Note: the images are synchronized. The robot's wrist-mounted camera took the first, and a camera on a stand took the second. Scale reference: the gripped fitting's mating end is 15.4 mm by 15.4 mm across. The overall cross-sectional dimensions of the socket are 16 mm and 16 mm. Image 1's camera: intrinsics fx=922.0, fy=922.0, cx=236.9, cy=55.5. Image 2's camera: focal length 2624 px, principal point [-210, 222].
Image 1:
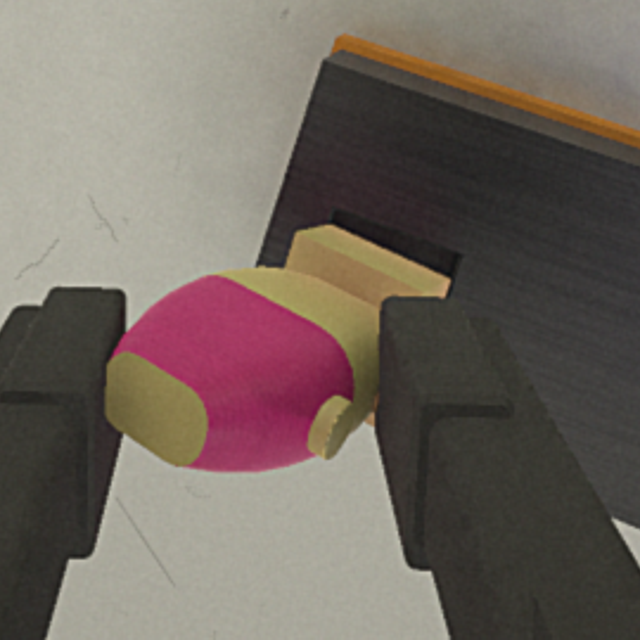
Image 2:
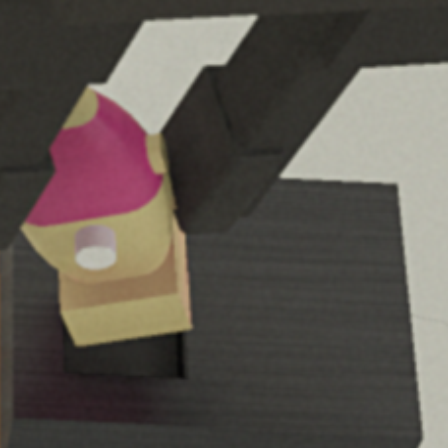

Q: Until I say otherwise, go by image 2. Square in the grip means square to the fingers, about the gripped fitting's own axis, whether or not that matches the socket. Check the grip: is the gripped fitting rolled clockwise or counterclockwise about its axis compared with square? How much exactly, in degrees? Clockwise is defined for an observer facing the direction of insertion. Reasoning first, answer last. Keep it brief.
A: Across its tip, its midline runs from [78, 299] to [186, 282]
Square in the fingers, that would run from [81, 313] to [182, 269]
So it's rolled about 18° clockwise
Answer: clockwise, 18 deg
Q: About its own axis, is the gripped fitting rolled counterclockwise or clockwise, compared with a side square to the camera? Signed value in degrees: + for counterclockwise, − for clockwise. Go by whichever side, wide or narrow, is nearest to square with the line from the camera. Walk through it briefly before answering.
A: Across its tip, its midline runs from [78, 299] to [186, 282]
Square to the camera, that would run from [80, 311] to [183, 270]
So it's rolled about 16° clockwise
Answer: -16
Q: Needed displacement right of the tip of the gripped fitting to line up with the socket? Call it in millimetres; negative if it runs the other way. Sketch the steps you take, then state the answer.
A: Tip at [131, 291], socket at [124, 323]
Gap along the axis ≈ 8.0 mm
Pushed straight in, it lands at [124, 321]
Its miss has a component of 0.8 px left
Scale that way ≈ 7.38 px/mm
Offset = 0.8 / 7.38 = 0.1 mm
Answer: 0.1
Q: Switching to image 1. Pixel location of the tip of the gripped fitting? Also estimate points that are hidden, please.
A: [370, 312]
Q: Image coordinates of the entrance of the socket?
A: [375, 292]
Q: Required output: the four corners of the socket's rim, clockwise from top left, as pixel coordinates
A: [334, 210], [459, 256], [417, 374], [295, 326]
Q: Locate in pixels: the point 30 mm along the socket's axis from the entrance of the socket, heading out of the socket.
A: [351, 395]
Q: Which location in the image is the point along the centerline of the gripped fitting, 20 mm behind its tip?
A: [289, 348]
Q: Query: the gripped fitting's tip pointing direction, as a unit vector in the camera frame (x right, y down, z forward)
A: [0.52, 0.06, 0.85]
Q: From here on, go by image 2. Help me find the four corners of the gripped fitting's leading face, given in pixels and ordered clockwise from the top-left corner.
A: [76, 254], [182, 237], [189, 329], [80, 345]
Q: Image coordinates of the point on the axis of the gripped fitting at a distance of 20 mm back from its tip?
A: [97, 209]
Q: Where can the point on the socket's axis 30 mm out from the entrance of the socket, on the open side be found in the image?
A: [155, 202]
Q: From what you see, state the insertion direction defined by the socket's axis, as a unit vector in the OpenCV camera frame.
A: [-0.02, 0.54, 0.84]
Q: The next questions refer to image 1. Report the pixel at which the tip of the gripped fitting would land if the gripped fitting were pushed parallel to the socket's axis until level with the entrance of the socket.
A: [375, 290]
